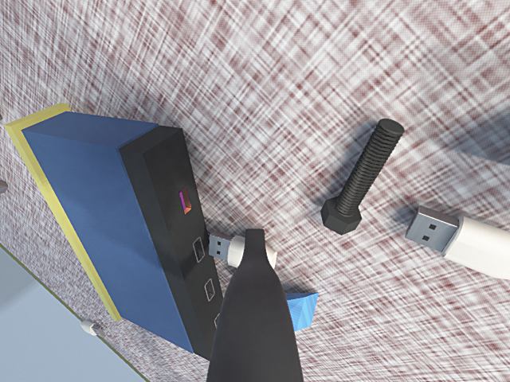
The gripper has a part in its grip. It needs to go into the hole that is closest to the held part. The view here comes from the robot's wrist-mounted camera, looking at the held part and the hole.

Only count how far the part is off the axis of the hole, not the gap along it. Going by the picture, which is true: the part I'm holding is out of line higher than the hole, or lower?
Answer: higher
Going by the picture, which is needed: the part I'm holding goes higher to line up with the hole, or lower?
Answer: lower
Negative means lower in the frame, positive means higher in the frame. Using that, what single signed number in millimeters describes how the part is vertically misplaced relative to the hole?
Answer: +5.3 mm
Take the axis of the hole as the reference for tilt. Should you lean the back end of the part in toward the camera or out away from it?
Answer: toward
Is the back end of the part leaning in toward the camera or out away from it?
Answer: away
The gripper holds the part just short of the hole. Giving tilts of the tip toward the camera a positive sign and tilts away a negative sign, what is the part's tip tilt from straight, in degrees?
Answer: +7°
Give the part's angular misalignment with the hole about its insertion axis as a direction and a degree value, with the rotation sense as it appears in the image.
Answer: clockwise 16 deg
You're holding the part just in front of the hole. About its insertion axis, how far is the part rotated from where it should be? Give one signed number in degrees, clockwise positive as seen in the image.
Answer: +16°
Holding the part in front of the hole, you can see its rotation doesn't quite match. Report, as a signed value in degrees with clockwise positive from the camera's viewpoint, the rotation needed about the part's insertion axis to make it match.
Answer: -16 degrees
